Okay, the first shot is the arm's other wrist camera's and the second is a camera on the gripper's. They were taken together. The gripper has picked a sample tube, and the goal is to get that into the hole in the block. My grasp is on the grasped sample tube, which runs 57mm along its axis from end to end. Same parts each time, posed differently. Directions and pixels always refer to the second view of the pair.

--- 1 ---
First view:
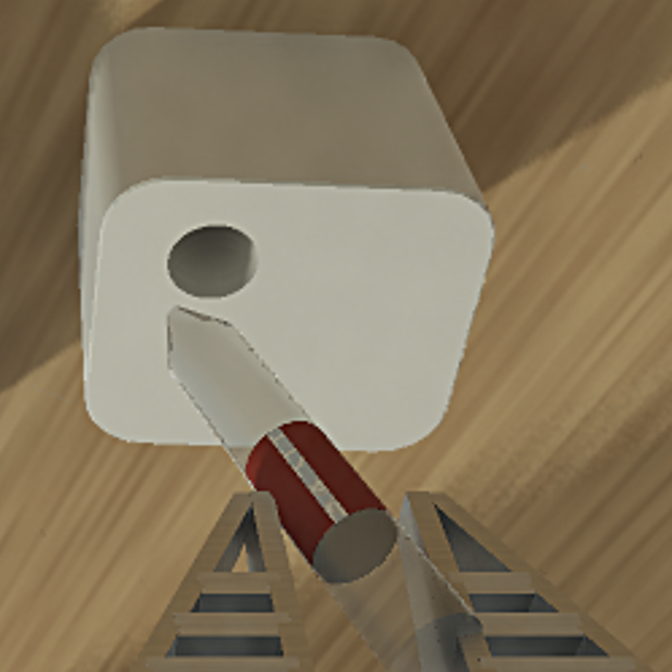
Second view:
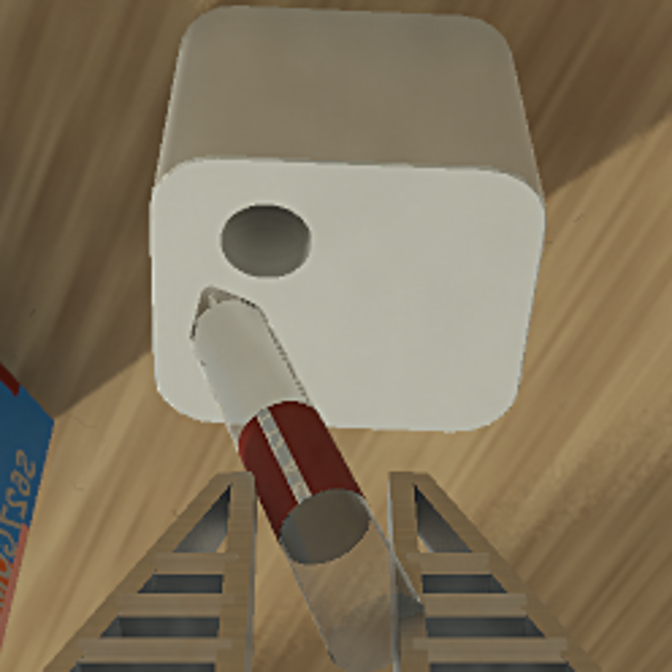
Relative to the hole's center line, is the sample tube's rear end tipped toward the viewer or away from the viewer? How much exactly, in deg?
5.7° toward
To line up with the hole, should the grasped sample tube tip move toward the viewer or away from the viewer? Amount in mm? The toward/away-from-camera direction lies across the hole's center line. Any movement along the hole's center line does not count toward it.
2 mm away
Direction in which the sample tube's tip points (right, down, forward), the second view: [-0.33, -0.48, 0.81]

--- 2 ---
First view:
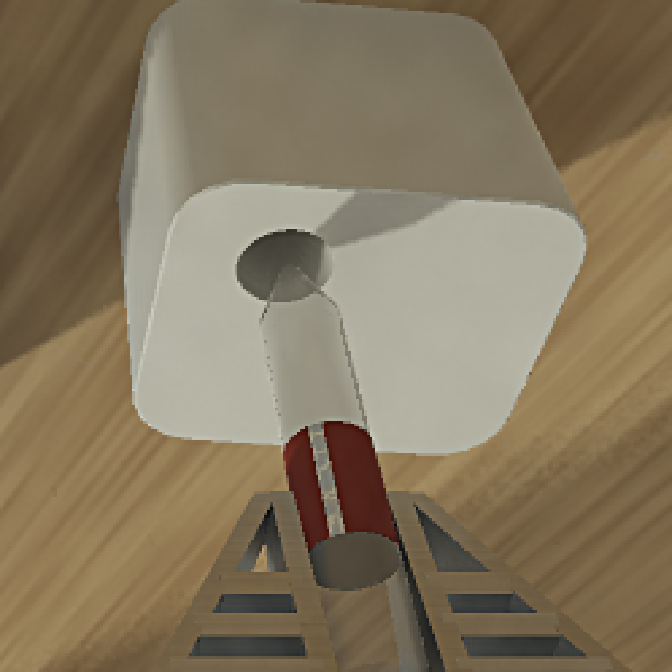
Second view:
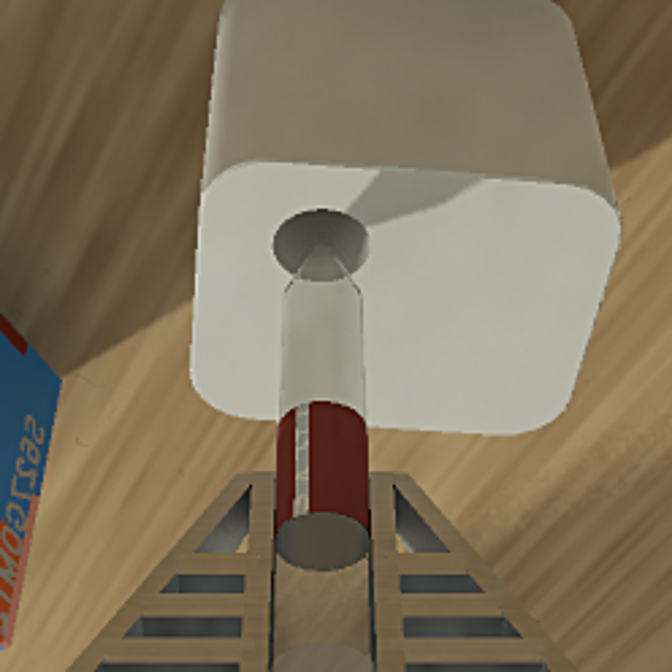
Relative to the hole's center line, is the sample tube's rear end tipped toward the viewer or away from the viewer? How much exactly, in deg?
0.1° toward
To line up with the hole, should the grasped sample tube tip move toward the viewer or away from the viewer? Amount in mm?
1 mm away
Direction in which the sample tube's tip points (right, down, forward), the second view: [0.00, -0.64, 0.77]

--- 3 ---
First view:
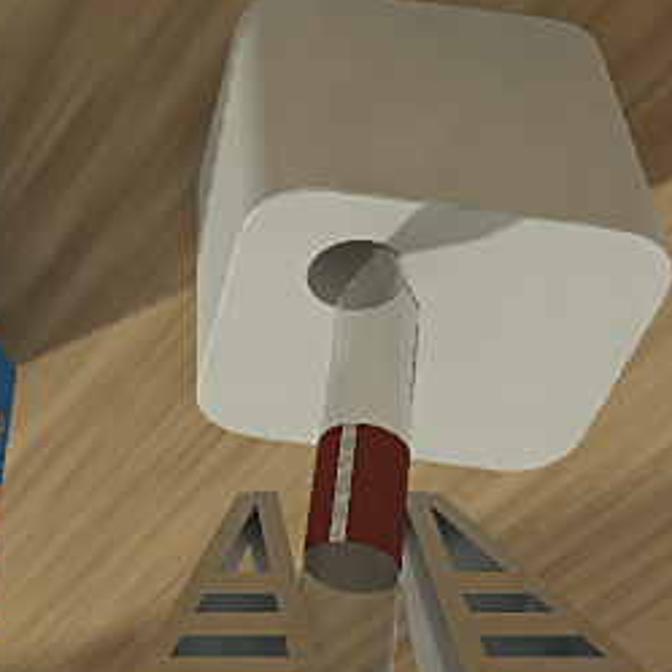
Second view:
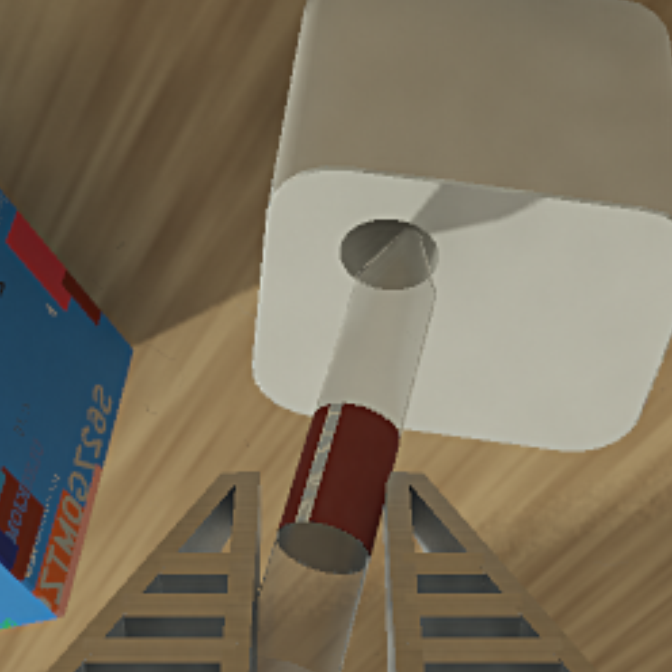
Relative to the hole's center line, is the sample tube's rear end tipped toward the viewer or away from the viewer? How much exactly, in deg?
4.6° away
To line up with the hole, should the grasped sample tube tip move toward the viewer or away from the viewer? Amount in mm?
4 mm away
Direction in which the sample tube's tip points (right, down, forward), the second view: [0.25, -0.71, 0.66]

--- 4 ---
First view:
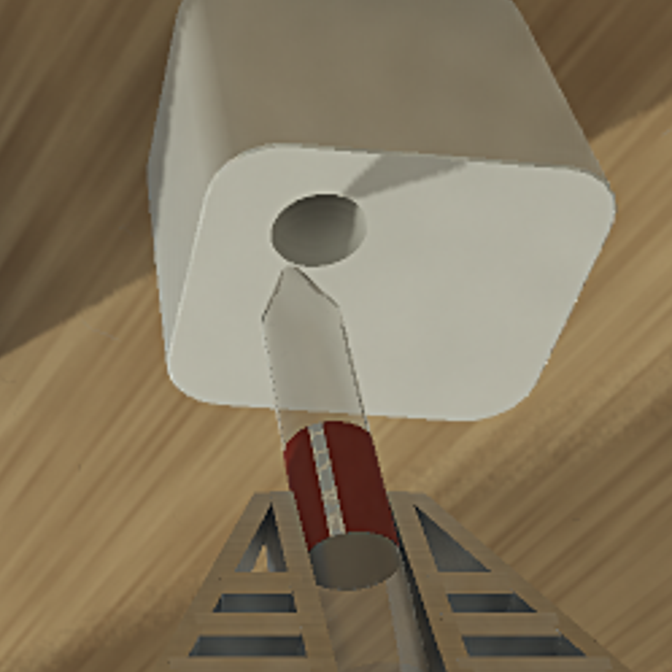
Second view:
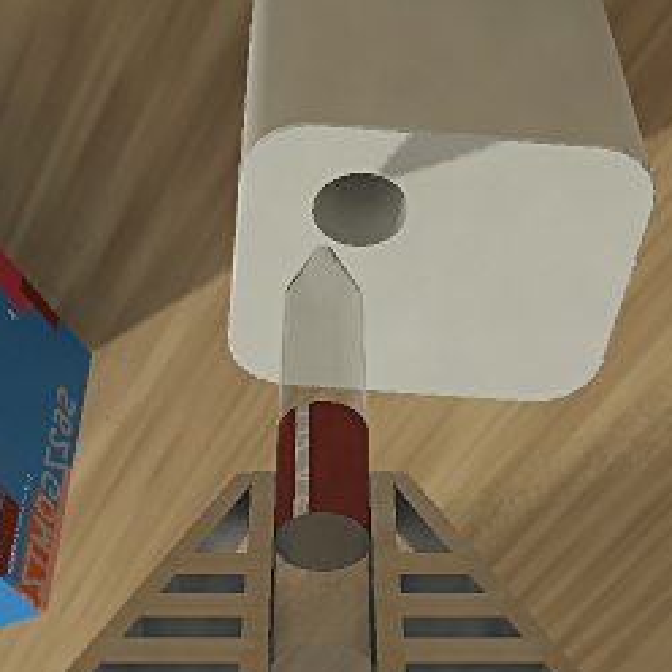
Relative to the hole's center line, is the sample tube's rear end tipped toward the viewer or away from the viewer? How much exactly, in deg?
0.0°
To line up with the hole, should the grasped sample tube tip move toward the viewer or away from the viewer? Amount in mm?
0 mm
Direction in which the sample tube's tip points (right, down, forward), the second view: [0.00, -0.64, 0.77]
